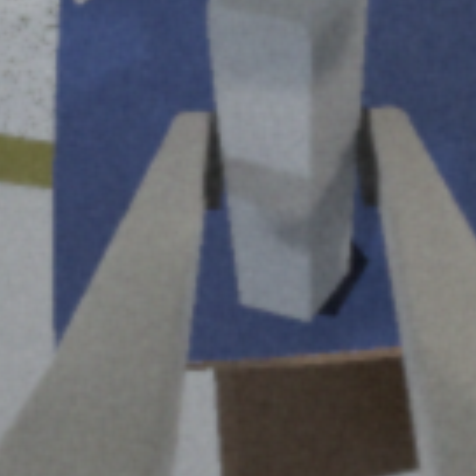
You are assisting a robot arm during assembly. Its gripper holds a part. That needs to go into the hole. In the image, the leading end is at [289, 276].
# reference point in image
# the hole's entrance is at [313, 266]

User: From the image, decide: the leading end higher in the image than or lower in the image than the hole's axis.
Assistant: Lower
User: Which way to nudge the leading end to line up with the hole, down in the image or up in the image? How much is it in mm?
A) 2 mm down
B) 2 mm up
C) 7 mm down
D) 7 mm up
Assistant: B
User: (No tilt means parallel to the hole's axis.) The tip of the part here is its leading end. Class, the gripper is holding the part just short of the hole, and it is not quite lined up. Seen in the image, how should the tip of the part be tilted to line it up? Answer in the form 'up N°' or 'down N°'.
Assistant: up 25°
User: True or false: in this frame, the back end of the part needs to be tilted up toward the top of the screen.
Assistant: False
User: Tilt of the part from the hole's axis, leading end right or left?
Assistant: Left
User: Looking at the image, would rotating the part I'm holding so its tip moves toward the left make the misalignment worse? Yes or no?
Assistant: Yes
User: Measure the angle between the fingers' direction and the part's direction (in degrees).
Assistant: 72
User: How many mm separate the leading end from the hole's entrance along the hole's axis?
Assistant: Unclear from nearly end-on: roughly 2 to 17 mm. A look from the side would help.
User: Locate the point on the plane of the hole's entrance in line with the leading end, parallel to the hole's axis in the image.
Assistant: [297, 280]
